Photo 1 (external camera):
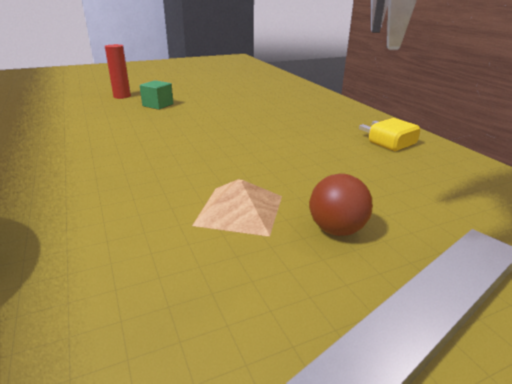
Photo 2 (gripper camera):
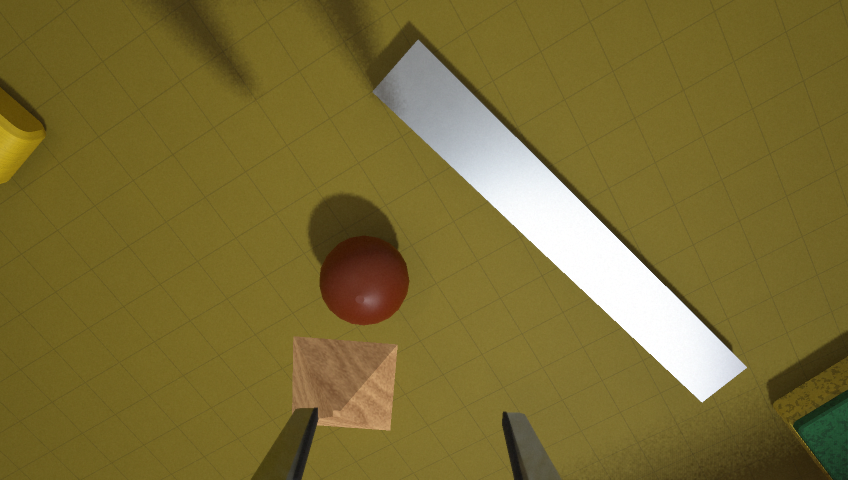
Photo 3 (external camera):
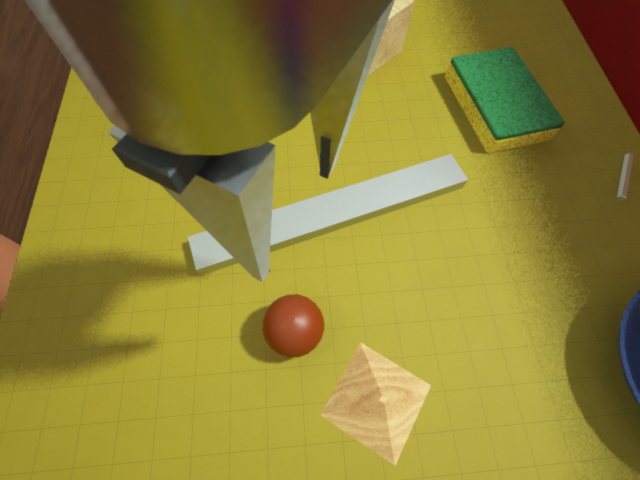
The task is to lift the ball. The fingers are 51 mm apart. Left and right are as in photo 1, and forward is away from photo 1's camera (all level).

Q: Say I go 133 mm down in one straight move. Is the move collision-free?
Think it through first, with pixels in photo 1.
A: Path of the gripper's tip: [382, 39] to [346, 257]
Height above the table: 128 mm to -5 mm
After 88 mm, a finger hits the ball at [350, 177].
Answer: No
